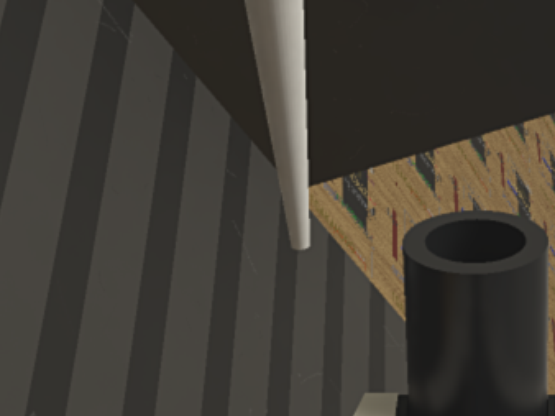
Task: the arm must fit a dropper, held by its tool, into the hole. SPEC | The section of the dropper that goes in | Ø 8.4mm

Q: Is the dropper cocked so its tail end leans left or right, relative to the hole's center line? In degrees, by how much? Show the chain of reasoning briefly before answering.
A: Tip at (300, 245)
20 mm back along its center line: (278, 40)
If it were straight, that would be at (286, 38)
The difference has a component of 7.6 px left
At about 11.64 px/mm, that's 7.6 / 11.64 = 0.7 mm
Its tail end leans asin(0.7 / 20) = 2° that way, so its tip points right
So: Left, 2 deg
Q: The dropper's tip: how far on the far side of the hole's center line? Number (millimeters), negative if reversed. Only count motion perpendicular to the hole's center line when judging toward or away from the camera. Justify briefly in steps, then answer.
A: Tip at (300, 245), hole at (475, 240)
Gap along the axis ≈ 5.1 mm
Pushed straight in, it lands at (304, 294)
Its miss has a component of 46.0 px closer to the camera
Scale that way ≈ 4.59 px/mm
Offset = 46.0 / 4.59 = 10.0 mm
So: -10.0
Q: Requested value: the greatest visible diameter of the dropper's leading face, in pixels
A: 18 px
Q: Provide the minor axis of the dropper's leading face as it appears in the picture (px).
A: 8 px
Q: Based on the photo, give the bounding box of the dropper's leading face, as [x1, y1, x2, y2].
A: [291, 241, 309, 249]
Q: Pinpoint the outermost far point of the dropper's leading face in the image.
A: (301, 241)
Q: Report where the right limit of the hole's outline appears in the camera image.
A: (526, 238)
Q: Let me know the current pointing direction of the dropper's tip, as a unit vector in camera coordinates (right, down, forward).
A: [0.03, 0.91, 0.42]
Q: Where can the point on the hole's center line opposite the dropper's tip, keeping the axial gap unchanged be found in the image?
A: (475, 194)
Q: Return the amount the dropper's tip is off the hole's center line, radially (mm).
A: 19.7 mm
